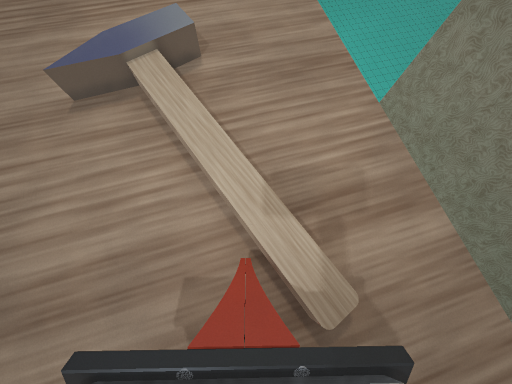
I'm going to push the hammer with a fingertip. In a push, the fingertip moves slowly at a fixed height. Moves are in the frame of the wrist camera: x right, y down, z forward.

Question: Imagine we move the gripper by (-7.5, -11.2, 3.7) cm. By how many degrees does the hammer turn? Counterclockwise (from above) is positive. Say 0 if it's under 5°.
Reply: 0

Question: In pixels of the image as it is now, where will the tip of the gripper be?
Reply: (145, 96)

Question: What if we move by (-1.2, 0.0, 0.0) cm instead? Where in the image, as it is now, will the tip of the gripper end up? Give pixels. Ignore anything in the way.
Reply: (224, 267)
